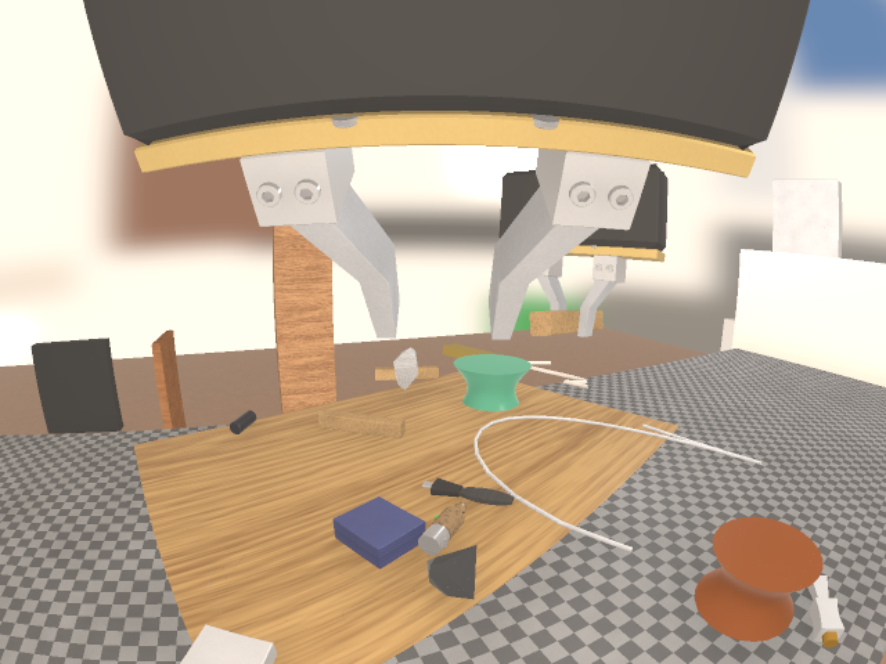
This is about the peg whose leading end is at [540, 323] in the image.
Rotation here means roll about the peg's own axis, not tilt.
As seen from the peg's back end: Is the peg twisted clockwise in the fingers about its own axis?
yes

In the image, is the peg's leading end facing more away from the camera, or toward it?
toward

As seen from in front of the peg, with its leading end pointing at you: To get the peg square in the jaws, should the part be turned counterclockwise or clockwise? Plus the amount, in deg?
clockwise, 10 degrees
